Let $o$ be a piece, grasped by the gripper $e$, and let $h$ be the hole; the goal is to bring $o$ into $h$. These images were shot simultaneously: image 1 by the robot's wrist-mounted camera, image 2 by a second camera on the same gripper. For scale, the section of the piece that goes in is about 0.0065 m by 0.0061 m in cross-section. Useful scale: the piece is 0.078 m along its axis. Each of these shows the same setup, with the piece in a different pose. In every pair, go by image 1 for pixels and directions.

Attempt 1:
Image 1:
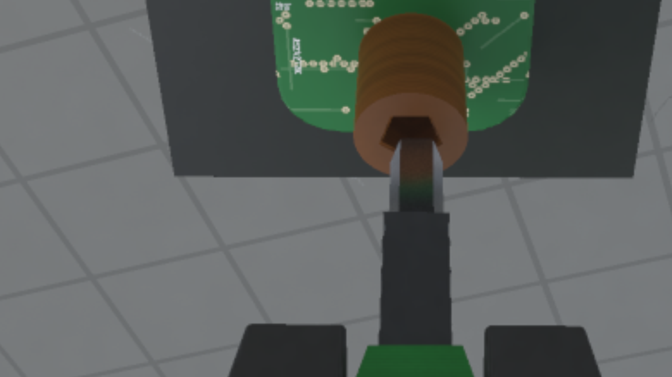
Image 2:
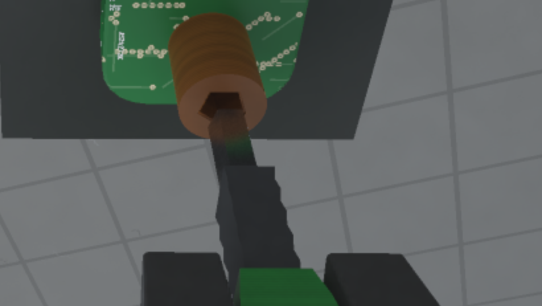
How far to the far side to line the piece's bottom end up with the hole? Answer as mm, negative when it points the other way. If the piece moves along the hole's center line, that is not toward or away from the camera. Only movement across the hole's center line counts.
-1

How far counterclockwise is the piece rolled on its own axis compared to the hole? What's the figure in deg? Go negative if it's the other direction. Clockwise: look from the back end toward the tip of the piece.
0

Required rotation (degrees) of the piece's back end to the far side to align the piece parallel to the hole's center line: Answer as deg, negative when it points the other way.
0

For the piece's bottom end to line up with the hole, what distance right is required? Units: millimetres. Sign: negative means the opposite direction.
-1
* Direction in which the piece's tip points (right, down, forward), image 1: [0.00, -0.58, 0.81]

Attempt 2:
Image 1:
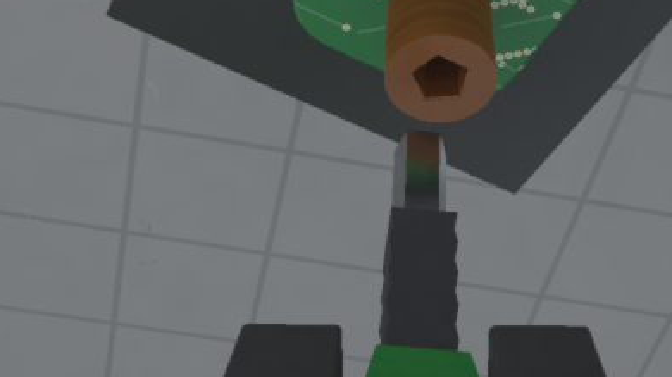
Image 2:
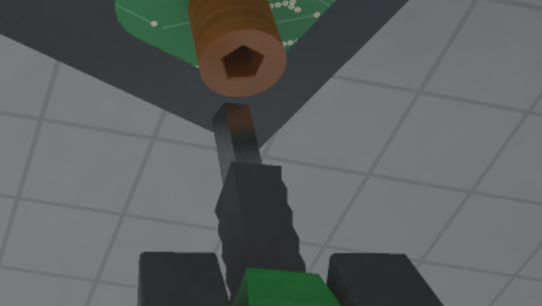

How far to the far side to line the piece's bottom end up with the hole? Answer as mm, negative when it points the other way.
-4

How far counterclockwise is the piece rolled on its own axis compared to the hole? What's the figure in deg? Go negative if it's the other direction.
24

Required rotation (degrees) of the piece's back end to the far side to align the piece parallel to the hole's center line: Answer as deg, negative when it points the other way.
-2

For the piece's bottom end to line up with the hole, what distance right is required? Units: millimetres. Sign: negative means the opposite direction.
2
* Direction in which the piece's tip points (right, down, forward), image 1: [0.02, -0.62, 0.79]

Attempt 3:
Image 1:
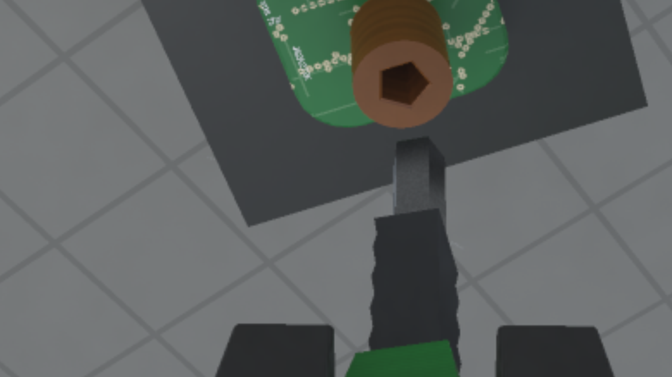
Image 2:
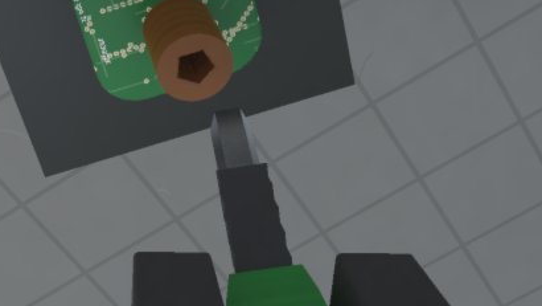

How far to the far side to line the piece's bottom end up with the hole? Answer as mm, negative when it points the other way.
3

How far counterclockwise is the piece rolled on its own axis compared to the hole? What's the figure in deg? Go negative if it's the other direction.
-4

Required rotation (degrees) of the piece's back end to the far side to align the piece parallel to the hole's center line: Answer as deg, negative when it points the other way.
-9

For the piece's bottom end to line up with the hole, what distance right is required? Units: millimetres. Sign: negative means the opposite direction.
-1
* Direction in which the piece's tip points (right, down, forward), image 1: [0.00, -0.58, 0.81]

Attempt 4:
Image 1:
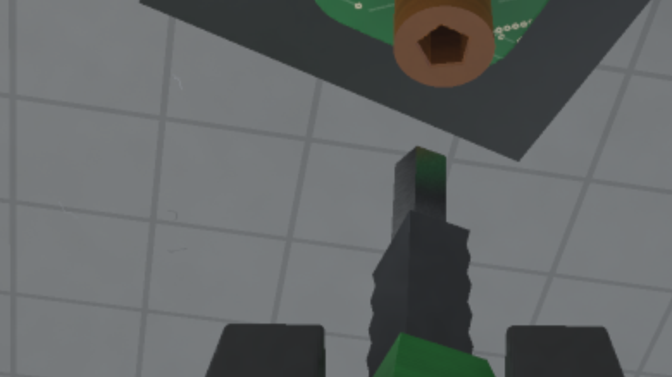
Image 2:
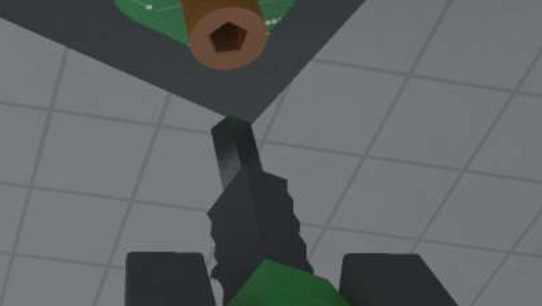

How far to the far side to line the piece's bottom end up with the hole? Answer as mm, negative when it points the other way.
-1

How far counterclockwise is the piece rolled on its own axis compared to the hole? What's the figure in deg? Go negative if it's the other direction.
5

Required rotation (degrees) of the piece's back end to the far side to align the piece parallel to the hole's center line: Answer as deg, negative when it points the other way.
3

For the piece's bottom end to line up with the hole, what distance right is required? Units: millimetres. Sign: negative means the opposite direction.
3
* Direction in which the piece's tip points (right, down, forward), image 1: [0.02, -0.54, 0.84]
